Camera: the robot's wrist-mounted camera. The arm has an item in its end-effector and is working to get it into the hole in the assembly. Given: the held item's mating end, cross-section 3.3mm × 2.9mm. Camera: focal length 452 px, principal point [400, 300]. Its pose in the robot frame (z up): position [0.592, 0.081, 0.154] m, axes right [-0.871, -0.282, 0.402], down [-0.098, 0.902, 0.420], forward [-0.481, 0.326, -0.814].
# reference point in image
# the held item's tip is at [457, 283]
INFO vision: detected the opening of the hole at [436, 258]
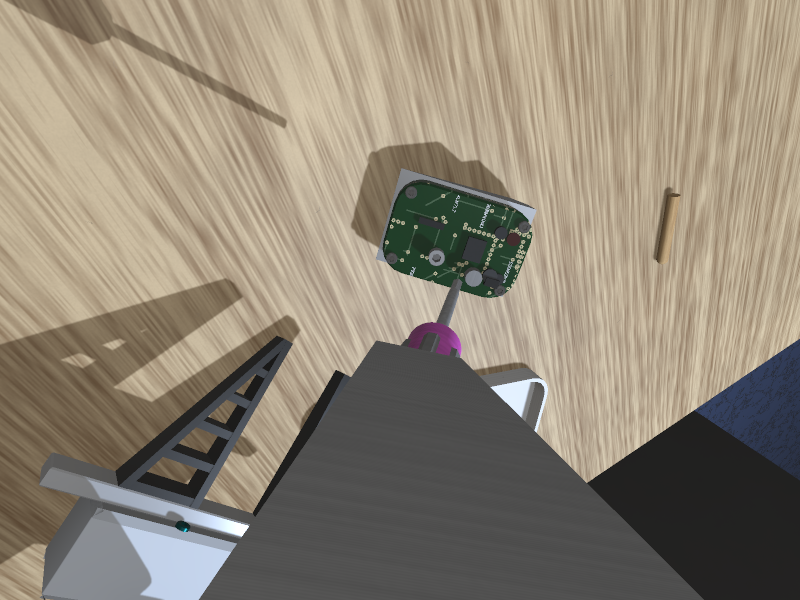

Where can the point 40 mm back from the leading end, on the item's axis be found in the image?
[439, 333]
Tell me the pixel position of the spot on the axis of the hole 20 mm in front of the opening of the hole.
[438, 270]
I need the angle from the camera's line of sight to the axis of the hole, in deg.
14°
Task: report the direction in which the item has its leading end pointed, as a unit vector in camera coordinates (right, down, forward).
[0.23, -0.34, 0.91]
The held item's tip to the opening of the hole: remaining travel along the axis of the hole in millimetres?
Can't tell exactly from nearly end-on: probably 30 to 50 mm. A look from the side would settle it.
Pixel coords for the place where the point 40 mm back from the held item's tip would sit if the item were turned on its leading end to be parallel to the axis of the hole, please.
[469, 330]
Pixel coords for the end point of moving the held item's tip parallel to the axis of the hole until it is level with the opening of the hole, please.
[450, 254]
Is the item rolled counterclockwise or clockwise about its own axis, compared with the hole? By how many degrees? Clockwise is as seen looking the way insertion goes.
Hard to tell from this view: somewhere between 23° clockwise and 7° counterclockwise. A closer look or another angle would help.
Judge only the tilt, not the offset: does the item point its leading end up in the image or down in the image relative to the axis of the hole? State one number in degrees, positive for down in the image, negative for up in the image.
-2
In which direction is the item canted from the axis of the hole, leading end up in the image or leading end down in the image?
Up
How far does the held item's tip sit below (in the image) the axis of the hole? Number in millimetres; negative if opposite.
-2
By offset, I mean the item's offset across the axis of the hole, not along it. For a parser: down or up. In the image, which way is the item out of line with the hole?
up
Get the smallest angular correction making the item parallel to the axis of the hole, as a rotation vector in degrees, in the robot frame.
[4, -10, -2]
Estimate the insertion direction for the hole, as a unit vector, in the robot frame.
[-0.46, 0.00, -0.89]
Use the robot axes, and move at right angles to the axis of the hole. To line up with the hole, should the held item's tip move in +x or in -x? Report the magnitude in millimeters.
+x, 4 mm
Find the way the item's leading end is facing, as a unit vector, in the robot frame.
[-0.60, -0.08, -0.79]
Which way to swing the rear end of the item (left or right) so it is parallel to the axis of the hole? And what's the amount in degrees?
Right, 10°
